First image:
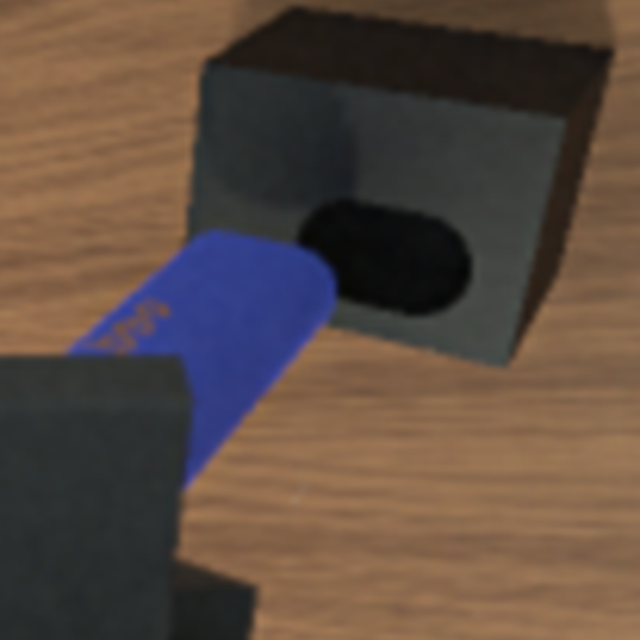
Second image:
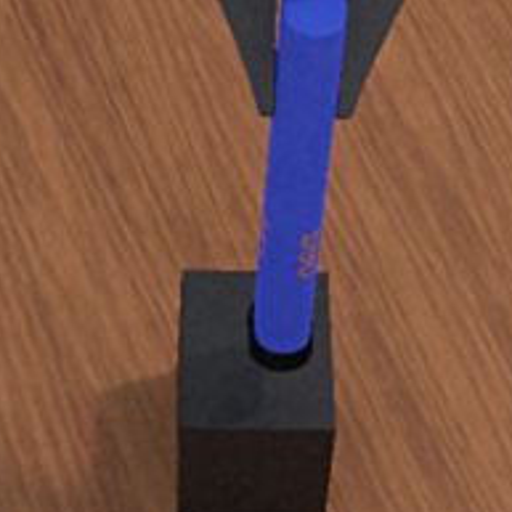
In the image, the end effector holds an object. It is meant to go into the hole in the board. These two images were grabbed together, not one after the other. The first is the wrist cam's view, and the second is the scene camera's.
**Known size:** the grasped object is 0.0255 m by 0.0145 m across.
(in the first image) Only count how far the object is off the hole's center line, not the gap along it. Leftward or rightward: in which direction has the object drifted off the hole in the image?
Leftward
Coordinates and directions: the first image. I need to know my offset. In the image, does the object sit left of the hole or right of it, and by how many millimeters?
Left of it, 13.5 mm
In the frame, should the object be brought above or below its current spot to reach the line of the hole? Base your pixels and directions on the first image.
Below
